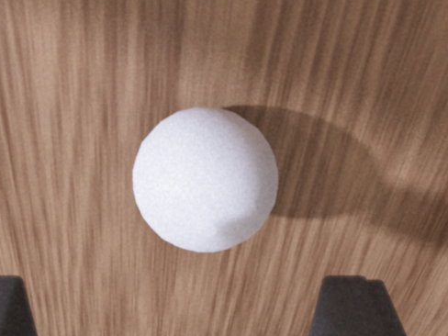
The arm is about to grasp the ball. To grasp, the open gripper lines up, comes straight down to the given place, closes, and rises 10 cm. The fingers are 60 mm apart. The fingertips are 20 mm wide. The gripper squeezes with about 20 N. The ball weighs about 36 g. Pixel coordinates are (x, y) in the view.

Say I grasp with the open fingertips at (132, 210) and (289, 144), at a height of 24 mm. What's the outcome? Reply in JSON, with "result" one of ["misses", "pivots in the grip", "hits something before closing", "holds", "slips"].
{"result": "holds"}
